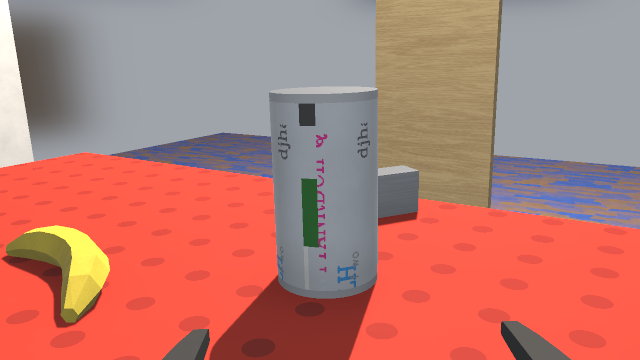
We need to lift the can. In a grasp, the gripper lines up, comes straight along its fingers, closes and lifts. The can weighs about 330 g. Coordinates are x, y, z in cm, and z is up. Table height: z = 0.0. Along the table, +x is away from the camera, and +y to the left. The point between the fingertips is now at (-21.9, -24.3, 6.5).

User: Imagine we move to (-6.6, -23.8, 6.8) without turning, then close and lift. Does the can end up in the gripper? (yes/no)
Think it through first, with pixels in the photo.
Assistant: Open fingertips: (256, 189) and (400, 185)
Their height above the table: 6.8 cm
Way in: clear.
The fingers overlap it by 0.5 cm from their tips.
They only catch its edge, so the first finger pushes it aside.
Answer: no

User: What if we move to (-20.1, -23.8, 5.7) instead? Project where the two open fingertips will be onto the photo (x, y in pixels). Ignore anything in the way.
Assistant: (208, 328) and (464, 321)

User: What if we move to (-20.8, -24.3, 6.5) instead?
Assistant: (217, 315) and (488, 308)
